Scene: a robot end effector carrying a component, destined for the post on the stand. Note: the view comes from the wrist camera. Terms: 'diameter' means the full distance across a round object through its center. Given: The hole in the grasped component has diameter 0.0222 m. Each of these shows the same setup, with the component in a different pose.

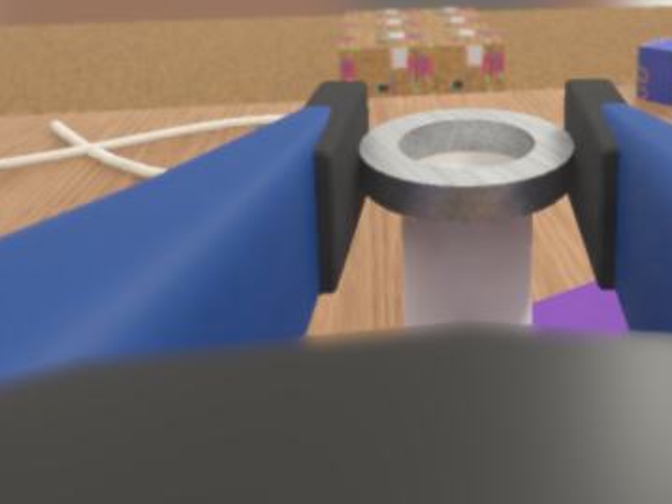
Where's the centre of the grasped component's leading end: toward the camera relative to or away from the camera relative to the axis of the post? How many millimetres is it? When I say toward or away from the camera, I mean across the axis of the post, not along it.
0.0 mm
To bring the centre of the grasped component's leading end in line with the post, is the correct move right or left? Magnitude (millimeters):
0.0 mm
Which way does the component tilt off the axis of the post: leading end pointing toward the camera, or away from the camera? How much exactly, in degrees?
0.0 degrees

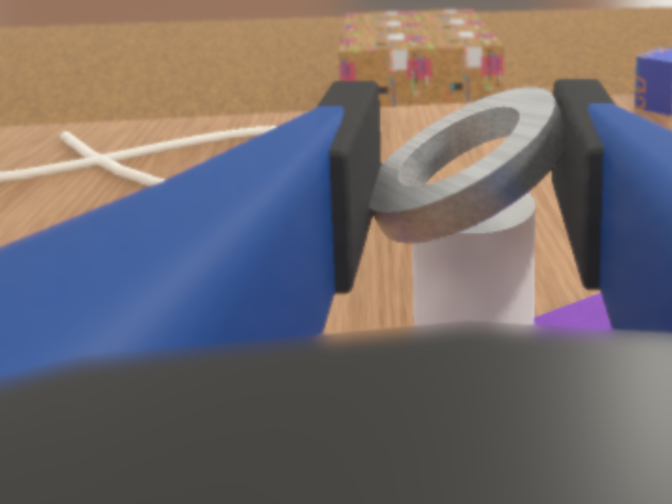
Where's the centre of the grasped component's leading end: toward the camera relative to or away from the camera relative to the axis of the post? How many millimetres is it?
toward, 5.8 mm
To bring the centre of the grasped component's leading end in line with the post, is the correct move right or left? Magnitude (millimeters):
left, 0.3 mm
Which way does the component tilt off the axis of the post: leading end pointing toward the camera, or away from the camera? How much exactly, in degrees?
away, 1.5 degrees

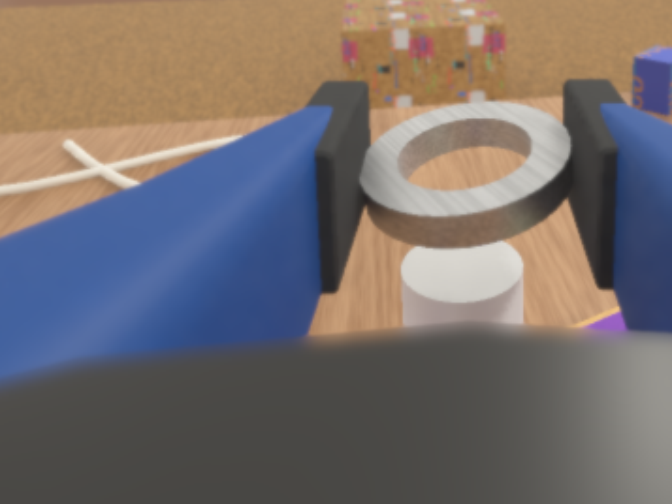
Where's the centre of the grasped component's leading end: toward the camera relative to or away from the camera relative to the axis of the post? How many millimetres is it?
toward, 4.9 mm
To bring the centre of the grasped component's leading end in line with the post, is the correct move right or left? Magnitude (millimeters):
left, 1.5 mm
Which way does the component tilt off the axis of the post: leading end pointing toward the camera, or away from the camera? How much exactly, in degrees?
away, 6.5 degrees

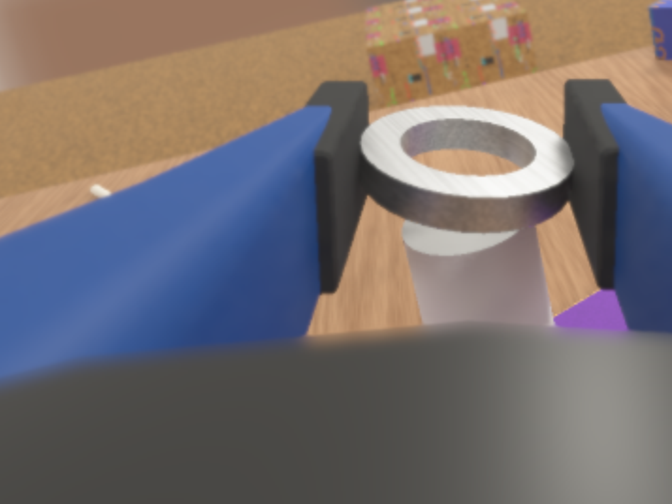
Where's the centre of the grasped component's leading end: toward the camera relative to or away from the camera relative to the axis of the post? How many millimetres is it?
away, 1.9 mm
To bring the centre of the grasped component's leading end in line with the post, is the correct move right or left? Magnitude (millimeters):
left, 1.1 mm
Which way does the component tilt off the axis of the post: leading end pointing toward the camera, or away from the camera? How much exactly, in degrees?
away, 2.5 degrees

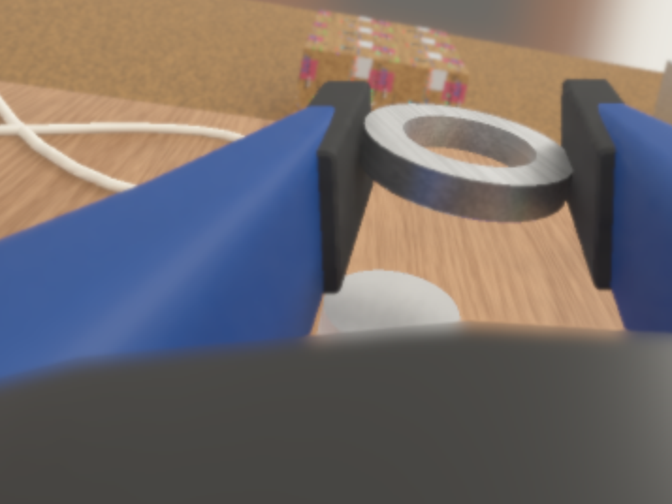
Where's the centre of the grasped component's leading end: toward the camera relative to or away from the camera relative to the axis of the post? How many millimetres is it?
away, 7.5 mm
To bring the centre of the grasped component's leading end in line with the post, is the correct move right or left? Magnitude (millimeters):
left, 6.5 mm
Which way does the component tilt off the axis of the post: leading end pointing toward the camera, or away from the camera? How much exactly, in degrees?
toward, 0.4 degrees

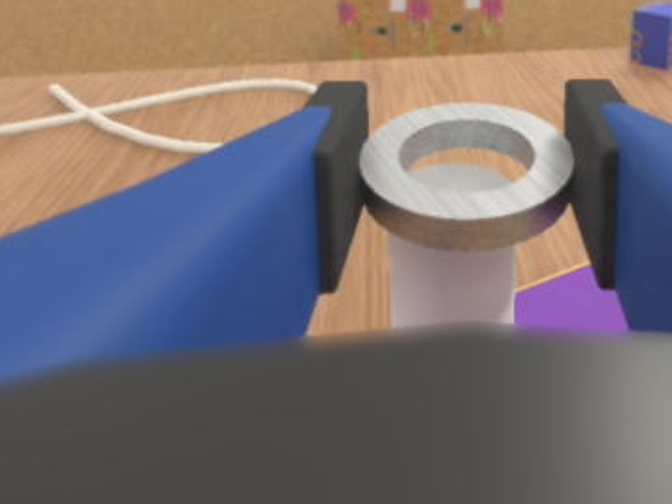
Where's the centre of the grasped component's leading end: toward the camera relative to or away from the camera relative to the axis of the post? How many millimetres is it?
toward, 0.8 mm
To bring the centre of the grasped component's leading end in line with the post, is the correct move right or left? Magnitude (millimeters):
left, 2.5 mm
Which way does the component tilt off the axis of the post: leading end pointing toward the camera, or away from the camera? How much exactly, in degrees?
away, 5.3 degrees

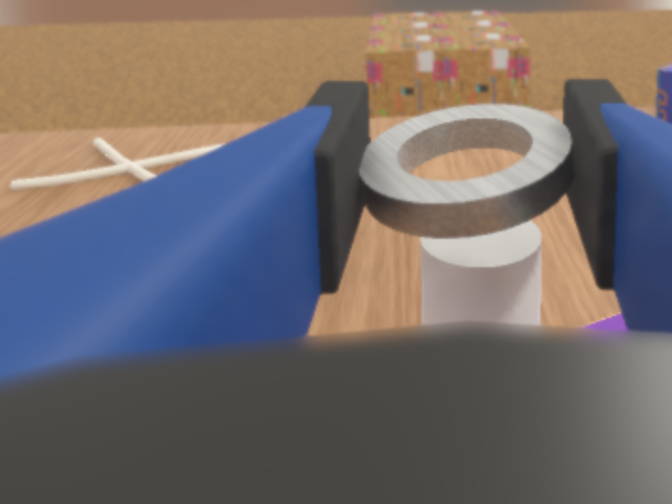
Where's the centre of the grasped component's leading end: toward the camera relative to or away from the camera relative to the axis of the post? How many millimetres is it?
toward, 7.5 mm
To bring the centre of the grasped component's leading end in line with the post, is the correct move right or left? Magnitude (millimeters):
right, 2.0 mm
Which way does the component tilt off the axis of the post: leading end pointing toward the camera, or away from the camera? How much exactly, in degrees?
away, 4.8 degrees

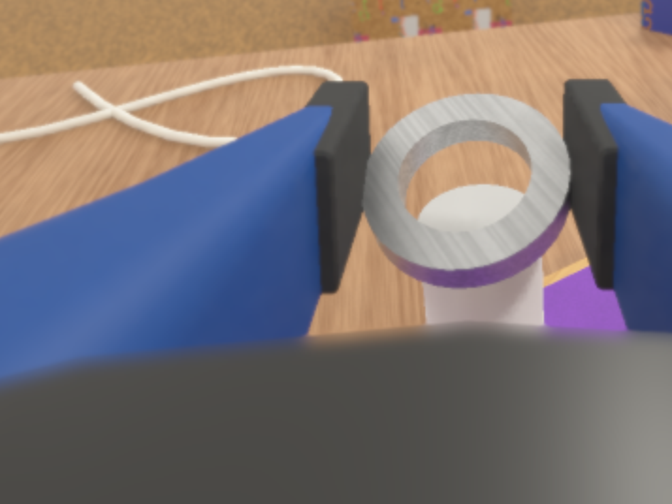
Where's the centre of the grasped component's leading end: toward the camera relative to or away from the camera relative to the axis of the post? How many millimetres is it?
toward, 1.4 mm
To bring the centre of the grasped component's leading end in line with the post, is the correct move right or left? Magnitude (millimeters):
right, 1.3 mm
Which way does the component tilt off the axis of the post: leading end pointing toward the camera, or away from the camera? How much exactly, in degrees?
away, 20.9 degrees
